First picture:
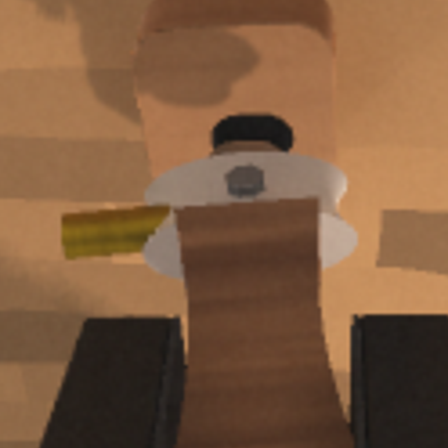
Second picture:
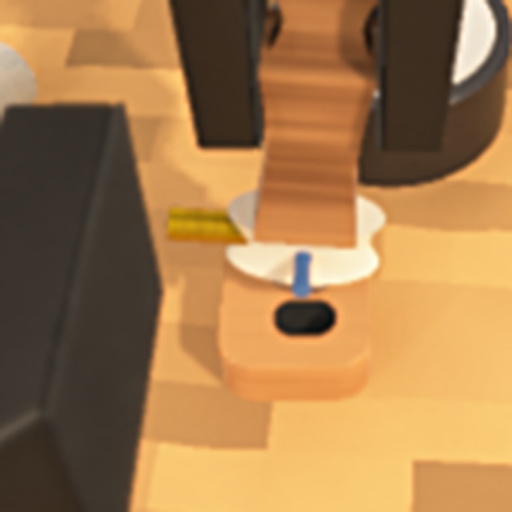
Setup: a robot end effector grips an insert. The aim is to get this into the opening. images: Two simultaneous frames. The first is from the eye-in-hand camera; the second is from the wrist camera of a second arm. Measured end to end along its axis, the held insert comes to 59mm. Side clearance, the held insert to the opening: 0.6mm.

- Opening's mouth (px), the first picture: [252, 138]
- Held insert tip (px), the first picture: [244, 161]
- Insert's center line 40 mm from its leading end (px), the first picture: [262, 421]
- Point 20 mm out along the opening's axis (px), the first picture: [244, 243]
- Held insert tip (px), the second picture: [300, 278]
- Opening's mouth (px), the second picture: [304, 317]
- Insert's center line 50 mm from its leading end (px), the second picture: [321, 38]
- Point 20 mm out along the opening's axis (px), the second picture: [300, 238]
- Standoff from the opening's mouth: 7.6 mm
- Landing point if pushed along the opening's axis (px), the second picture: [302, 307]
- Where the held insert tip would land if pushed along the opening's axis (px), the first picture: [247, 125]
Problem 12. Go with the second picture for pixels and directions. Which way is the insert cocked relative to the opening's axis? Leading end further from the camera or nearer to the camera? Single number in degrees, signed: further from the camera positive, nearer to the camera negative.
0
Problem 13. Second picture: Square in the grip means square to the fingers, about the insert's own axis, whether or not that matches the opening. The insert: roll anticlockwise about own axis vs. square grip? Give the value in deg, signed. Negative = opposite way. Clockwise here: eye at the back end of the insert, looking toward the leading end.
0
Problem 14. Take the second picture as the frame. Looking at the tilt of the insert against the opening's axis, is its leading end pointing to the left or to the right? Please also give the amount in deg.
Left, 5°
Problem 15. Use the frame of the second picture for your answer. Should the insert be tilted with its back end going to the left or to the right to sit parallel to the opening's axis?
Left
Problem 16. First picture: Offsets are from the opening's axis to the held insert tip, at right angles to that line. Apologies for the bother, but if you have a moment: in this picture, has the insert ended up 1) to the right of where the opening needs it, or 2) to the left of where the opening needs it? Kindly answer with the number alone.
2
